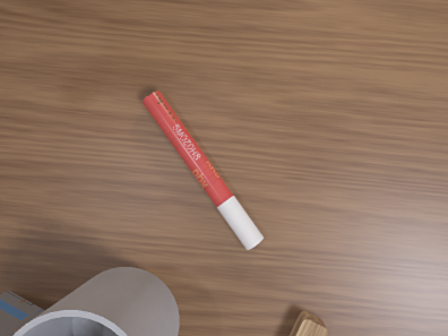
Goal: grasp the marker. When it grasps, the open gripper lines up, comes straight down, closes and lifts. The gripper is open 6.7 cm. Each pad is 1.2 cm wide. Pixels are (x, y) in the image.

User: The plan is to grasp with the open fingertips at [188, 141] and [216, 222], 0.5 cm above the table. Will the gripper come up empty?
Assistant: Yes.
